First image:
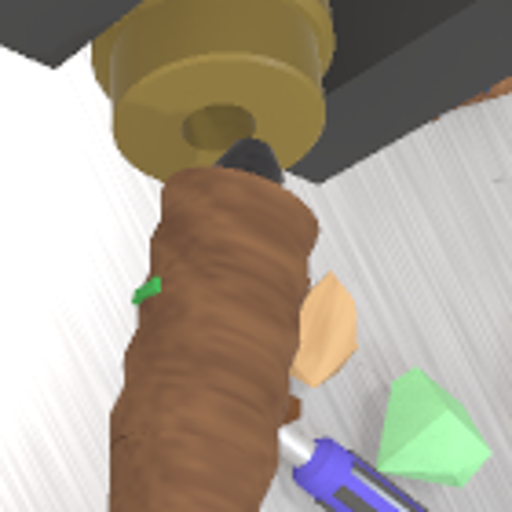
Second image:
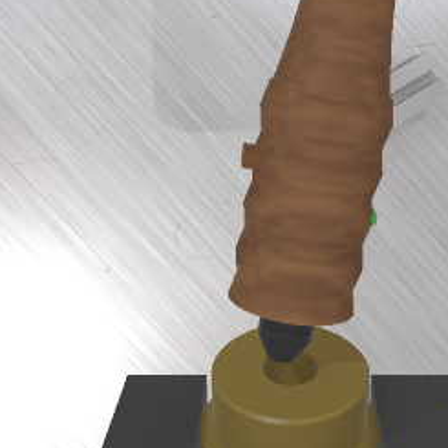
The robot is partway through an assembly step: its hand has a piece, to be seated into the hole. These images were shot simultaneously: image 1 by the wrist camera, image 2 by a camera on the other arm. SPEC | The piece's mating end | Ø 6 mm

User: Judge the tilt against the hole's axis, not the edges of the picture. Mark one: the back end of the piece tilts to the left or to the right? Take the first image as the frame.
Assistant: left
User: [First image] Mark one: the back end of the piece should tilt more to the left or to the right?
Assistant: right
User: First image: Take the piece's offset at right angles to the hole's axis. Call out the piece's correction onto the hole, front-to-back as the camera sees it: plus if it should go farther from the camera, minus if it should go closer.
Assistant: +1.2 mm
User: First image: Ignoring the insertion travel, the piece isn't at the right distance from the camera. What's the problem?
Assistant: It's too close to the camera.
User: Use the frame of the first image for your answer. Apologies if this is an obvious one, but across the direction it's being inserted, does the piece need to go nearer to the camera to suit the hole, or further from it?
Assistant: further
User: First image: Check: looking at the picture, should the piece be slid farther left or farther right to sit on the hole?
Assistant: Farther left
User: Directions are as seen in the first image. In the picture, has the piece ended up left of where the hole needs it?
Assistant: No
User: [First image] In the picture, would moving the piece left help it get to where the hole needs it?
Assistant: Yes
